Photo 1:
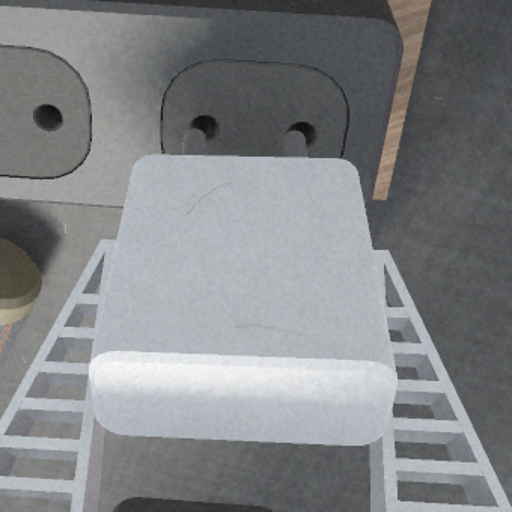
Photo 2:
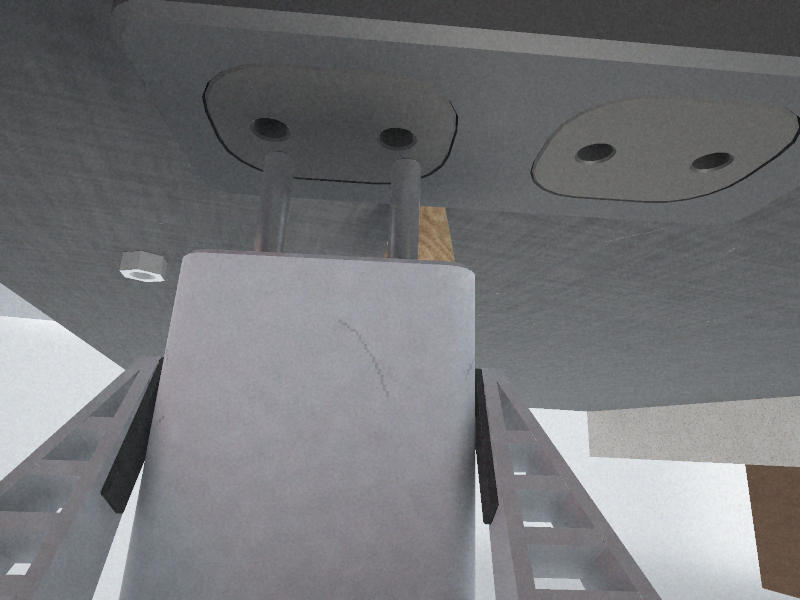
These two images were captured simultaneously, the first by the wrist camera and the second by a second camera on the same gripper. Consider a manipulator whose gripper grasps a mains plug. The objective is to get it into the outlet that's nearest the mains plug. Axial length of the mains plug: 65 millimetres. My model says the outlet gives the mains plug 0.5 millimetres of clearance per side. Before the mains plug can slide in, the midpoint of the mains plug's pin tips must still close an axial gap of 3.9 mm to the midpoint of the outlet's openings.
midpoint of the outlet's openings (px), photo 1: (252,131)
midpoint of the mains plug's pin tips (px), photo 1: (244,138)
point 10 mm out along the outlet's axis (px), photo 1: (252,157)
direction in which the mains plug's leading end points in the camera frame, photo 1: [0.07, -0.62, 0.78]
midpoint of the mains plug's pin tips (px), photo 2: (343,160)
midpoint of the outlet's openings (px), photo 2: (334,135)
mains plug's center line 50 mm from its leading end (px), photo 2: (311,519)
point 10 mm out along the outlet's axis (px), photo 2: (329,195)
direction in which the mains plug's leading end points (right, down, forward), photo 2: [0.04, -0.95, 0.31]
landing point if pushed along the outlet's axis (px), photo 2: (345,138)
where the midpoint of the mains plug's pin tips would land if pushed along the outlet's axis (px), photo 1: (244,128)

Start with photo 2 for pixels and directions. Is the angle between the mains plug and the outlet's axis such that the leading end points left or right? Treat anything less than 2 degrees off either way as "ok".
ok

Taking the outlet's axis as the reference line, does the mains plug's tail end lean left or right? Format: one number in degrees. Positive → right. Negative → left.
-1

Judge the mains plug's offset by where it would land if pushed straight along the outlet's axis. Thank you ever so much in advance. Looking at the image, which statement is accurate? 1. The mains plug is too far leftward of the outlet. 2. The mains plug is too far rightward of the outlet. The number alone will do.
2

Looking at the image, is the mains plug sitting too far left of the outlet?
No

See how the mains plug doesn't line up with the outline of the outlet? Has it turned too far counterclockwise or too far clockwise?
counterclockwise

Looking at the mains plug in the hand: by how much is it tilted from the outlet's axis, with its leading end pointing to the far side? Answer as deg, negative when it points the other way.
+2

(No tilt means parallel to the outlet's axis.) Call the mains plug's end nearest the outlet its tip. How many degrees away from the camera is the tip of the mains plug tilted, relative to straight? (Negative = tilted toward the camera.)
2°

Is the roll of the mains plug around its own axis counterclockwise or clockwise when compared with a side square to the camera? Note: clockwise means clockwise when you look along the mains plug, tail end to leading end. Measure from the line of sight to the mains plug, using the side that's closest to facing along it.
counterclockwise

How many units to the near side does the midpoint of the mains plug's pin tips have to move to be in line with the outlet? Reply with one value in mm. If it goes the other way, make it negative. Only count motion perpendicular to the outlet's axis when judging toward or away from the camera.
+0.4

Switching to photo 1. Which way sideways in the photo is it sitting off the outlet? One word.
left
